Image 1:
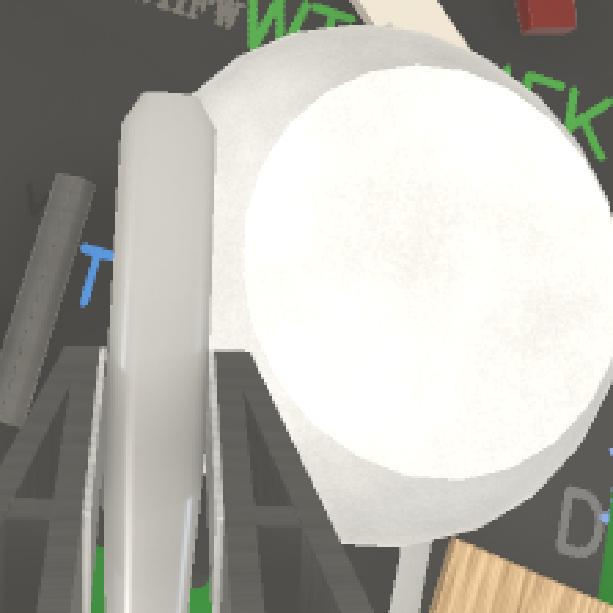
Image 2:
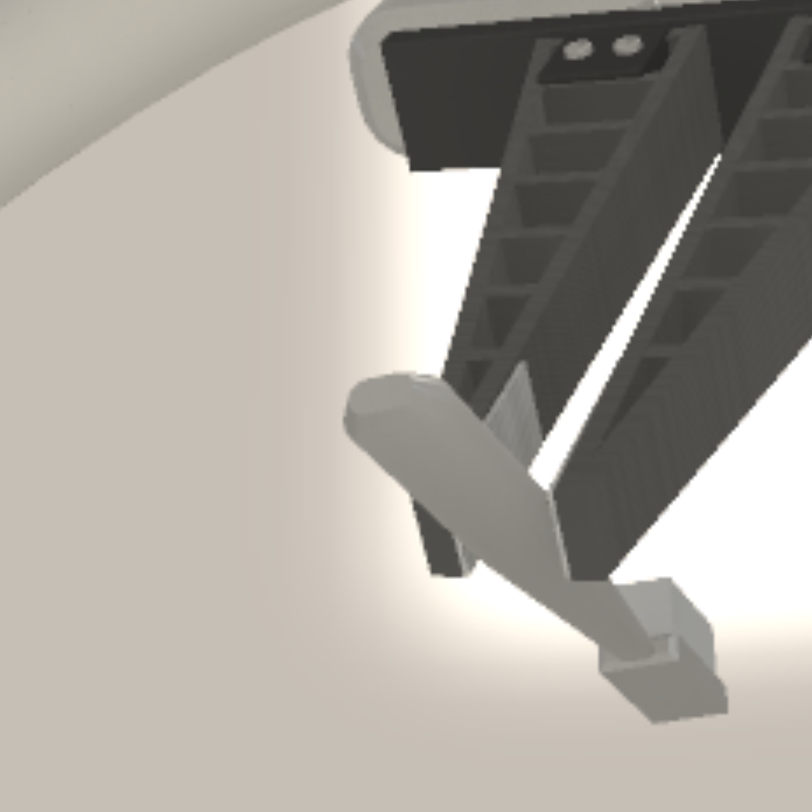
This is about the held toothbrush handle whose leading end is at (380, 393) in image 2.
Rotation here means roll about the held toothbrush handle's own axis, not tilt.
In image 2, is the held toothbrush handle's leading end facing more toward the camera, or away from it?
toward

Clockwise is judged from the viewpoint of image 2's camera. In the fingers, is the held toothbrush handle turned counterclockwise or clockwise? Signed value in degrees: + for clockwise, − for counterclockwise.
-11.7
